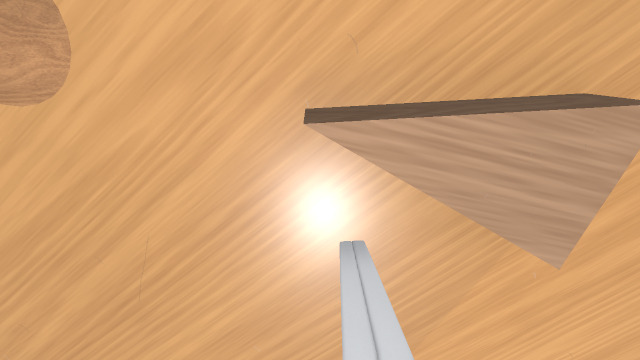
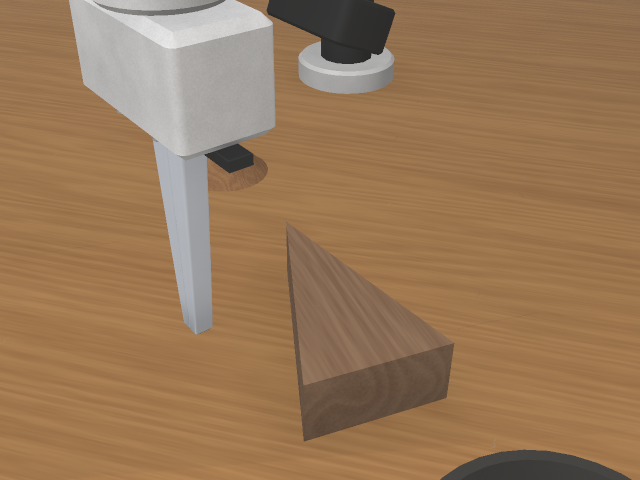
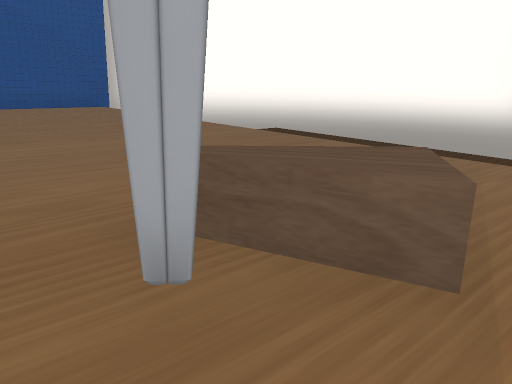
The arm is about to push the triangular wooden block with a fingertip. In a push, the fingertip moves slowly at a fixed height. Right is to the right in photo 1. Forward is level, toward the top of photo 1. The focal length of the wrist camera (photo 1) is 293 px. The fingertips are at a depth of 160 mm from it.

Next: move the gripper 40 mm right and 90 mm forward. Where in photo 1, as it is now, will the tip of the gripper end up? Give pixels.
(452, 71)

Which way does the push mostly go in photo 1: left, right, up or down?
up

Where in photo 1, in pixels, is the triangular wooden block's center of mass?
(489, 159)

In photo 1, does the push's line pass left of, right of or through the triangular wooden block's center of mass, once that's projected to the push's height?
Left of it

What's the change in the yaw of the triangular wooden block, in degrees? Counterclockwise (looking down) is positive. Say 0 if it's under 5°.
-48
